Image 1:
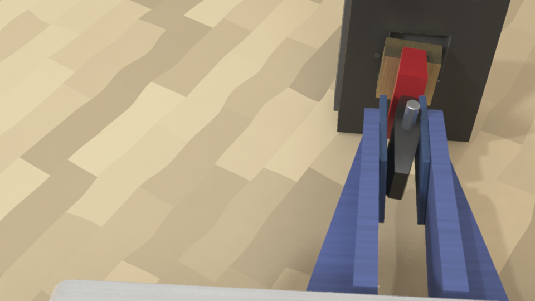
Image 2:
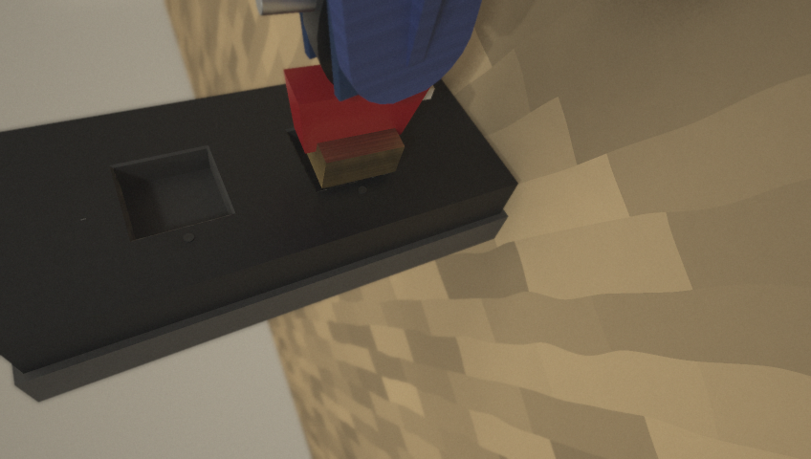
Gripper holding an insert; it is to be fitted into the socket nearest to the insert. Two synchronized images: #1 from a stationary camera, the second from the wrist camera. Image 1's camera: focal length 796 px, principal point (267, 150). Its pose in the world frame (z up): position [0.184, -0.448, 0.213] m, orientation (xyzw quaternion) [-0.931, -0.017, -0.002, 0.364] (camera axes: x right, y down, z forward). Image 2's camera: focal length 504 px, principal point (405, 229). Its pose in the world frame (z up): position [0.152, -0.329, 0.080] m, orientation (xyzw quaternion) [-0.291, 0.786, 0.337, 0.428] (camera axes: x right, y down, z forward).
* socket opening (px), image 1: (415, 57)
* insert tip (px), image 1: (409, 61)
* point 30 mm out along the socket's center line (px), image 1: (418, 121)
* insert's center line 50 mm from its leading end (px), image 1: (399, 173)
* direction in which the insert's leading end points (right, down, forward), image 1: [0.18, -0.72, 0.67]
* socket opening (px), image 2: (340, 150)
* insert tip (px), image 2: (344, 150)
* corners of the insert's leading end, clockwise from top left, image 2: (297, 129), (364, 117), (392, 172), (322, 188)
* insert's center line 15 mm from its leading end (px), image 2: (354, 106)
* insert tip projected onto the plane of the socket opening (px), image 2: (343, 156)
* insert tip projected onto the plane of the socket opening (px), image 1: (409, 57)
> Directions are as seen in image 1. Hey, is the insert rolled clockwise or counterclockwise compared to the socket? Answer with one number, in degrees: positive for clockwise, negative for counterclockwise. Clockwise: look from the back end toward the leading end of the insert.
2
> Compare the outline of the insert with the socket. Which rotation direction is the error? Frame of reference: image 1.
Clockwise
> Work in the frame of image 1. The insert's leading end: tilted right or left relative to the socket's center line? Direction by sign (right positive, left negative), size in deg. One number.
5
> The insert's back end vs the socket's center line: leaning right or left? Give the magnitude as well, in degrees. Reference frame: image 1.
left, 5 deg
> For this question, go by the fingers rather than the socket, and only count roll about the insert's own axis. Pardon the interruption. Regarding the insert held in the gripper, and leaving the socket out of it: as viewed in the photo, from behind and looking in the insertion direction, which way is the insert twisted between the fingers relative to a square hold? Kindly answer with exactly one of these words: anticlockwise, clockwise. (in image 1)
clockwise
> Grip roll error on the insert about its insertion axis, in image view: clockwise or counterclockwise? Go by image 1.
clockwise
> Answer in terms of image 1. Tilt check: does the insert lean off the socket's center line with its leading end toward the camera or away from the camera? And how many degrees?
away, 1 deg
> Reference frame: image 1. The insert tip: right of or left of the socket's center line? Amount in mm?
left, 2 mm
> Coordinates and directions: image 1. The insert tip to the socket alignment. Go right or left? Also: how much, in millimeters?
right, 2 mm
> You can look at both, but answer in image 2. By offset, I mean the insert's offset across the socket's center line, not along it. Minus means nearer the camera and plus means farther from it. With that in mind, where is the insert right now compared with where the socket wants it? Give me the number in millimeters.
-2 mm
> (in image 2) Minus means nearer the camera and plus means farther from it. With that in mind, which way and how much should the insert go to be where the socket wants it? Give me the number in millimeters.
+2 mm
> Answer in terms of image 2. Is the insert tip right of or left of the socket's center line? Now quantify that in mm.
right, 1 mm
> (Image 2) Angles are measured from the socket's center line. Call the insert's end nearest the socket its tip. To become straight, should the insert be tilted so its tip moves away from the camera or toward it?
It should be tilted so its tip moves toward the camera.
